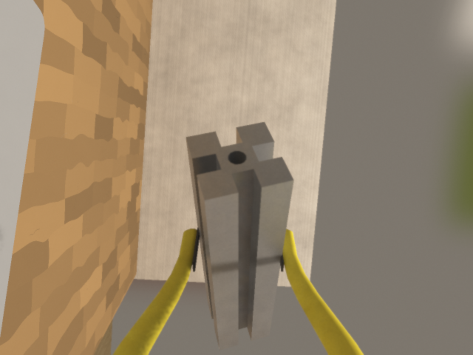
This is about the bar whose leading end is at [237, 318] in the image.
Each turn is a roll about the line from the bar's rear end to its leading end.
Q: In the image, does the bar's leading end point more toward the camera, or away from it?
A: away
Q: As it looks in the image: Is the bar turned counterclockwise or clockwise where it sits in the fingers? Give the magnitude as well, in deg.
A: counterclockwise, 16 degrees
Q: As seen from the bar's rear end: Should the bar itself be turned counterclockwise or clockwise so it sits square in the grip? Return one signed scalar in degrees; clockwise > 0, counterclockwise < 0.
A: 16
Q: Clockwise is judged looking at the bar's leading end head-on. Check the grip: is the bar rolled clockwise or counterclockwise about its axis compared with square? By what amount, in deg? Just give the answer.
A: clockwise, 16 degrees
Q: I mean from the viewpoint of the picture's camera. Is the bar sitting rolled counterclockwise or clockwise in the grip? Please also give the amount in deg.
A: counterclockwise, 16 degrees
